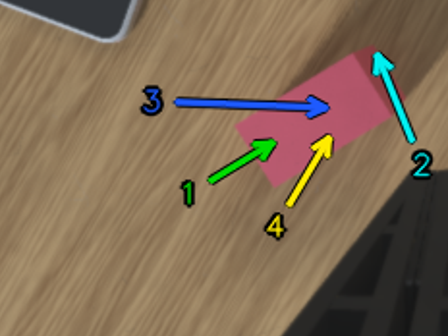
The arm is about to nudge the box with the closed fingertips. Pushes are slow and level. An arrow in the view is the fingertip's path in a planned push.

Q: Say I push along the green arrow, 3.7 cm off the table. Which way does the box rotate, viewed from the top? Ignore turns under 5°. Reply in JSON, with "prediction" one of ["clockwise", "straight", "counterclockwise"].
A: {"prediction": "straight"}
